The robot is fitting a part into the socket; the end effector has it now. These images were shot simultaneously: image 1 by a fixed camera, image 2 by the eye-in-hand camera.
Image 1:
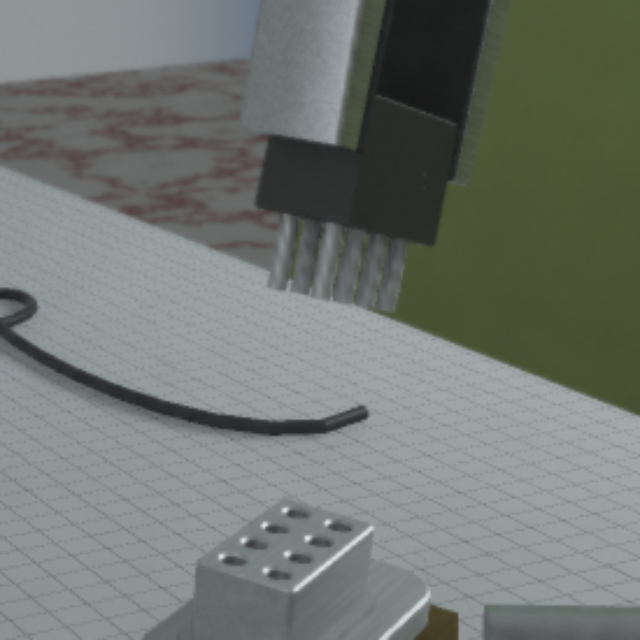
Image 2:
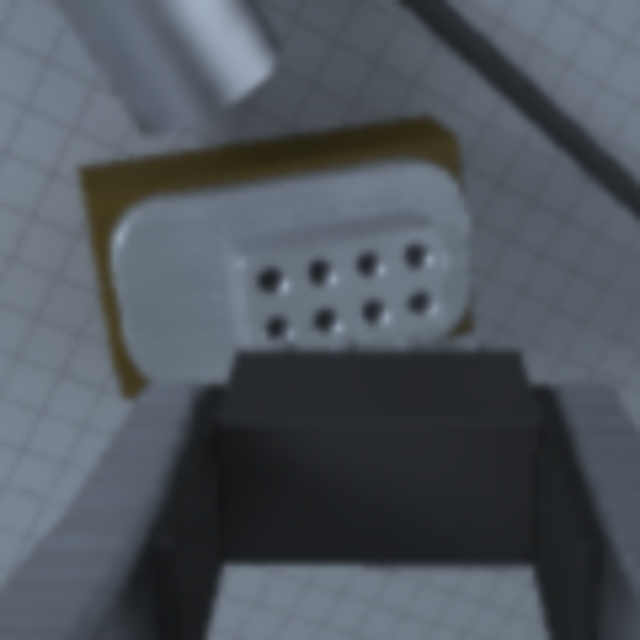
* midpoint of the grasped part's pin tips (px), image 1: [331, 300]
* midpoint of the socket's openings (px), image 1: [287, 541]
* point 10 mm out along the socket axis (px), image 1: [293, 485]
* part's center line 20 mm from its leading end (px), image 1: [355, 181]
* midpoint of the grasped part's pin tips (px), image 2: [378, 377]
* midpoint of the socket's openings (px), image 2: [348, 293]
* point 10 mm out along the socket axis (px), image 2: [365, 309]
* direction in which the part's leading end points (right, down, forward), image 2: [0.00, -0.36, 0.93]
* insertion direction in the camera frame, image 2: [-0.29, -0.30, 0.91]
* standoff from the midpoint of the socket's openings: 40.4 mm
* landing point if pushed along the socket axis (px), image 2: [303, 299]
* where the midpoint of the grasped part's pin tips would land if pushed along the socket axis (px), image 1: [307, 528]

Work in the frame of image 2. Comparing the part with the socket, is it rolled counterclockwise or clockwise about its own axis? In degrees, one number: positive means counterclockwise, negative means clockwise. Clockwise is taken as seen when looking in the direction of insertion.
-5.5

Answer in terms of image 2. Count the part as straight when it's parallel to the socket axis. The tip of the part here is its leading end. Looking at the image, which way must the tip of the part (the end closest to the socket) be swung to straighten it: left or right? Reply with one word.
left

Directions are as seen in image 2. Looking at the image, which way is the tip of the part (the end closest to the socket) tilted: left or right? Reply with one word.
right

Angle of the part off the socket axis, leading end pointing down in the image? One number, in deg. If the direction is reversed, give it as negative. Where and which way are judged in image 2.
-2.8
